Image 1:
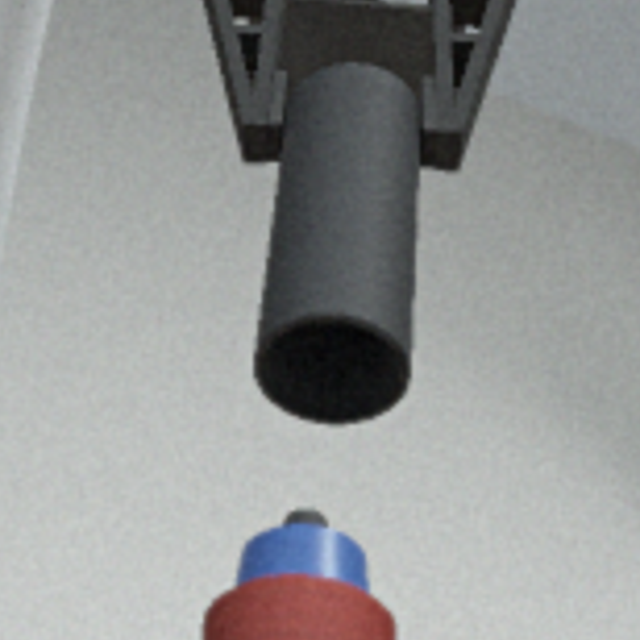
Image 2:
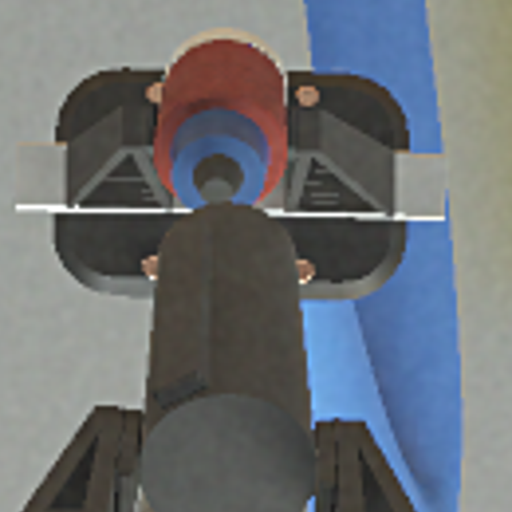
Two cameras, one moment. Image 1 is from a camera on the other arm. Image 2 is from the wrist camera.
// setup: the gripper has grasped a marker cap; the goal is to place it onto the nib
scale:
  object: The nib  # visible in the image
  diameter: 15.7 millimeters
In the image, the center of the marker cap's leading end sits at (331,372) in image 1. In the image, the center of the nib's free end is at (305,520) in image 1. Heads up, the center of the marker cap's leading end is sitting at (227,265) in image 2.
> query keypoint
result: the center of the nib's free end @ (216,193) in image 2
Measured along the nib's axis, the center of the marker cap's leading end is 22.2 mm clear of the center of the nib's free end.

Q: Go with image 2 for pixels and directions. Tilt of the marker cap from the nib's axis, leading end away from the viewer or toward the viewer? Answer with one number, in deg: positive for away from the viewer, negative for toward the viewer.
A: +3.6
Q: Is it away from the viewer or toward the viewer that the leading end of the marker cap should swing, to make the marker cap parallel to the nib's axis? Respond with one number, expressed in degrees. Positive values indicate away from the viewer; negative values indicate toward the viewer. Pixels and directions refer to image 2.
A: -3.6
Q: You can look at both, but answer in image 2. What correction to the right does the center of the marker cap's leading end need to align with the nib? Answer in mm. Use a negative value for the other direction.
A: -2.1
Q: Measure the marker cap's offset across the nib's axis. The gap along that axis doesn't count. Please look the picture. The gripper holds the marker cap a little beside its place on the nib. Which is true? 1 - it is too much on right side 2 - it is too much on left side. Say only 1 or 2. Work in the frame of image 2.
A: 1
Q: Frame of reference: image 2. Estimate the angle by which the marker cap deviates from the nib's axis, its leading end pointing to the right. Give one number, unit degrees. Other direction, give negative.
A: -1.4
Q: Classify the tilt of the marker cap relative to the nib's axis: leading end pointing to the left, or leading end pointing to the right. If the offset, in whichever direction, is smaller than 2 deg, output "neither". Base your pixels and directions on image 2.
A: neither
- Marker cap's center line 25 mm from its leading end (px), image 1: (343,239)
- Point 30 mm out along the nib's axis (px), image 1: (316,326)
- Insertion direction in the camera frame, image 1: [-0.03, 0.86, -0.50]
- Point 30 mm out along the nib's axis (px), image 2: (209,291)
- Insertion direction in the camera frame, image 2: [0.00, -0.61, 0.79]
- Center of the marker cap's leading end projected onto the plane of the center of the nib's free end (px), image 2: (231,194)
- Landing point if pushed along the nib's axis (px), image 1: (324,520)
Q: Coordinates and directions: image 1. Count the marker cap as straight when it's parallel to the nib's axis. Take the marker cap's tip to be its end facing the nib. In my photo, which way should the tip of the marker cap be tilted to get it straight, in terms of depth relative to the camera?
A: Away from the camera
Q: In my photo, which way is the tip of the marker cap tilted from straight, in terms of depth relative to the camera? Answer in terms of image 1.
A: Toward the camera
